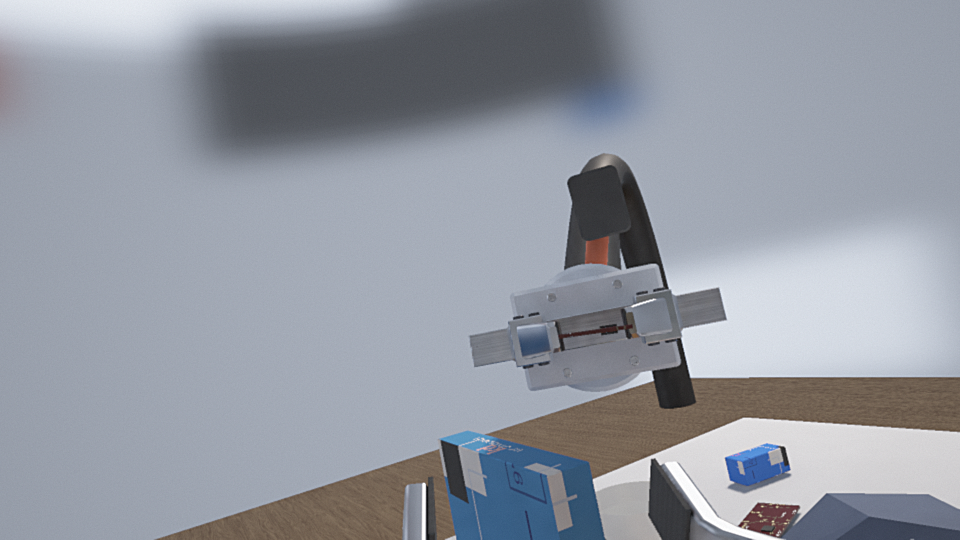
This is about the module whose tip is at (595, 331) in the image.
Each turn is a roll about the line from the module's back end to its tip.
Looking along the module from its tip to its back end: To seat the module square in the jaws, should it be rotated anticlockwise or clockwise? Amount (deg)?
anticlockwise, 3°

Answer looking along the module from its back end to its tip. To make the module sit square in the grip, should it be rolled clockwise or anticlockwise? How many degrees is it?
clockwise, 3°

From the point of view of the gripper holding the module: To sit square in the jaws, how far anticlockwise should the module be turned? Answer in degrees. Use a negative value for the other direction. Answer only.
-3
